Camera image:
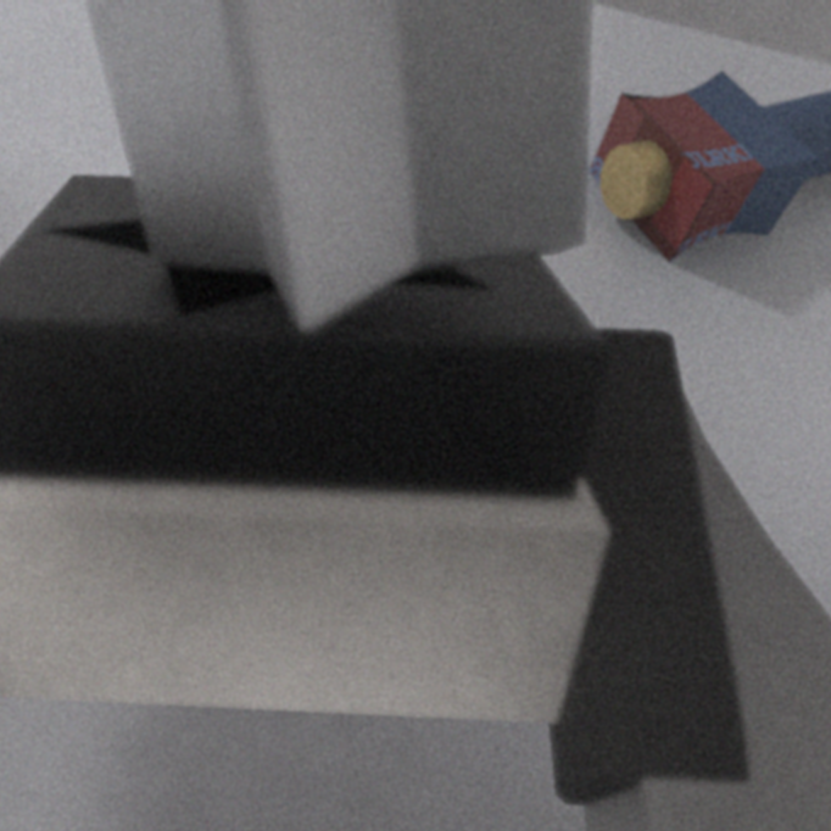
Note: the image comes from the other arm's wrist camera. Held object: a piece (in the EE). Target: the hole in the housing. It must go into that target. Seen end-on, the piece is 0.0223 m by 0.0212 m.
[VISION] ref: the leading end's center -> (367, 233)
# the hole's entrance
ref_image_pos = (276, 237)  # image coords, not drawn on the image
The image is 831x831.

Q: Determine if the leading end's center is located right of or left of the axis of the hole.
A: right
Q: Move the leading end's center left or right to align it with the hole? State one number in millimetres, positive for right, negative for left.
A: -5.2
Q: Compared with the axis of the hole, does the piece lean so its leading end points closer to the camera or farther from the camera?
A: farther
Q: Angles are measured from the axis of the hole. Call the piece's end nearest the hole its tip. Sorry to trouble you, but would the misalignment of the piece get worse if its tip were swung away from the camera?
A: Yes
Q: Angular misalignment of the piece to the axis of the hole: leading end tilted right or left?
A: right
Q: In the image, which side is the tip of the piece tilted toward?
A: Right
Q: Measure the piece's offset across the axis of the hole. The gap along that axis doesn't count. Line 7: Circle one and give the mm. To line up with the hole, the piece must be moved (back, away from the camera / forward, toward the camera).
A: Back, away from the camera, 6.5 mm
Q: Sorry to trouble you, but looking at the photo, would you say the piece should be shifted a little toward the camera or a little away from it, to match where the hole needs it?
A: away
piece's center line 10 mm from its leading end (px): (344, 33)
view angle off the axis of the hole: 73.8 deg
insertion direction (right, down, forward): [-0.02, 0.85, 0.52]
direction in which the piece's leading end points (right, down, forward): [0.19, 0.79, 0.59]
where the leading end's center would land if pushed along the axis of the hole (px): (364, 275)
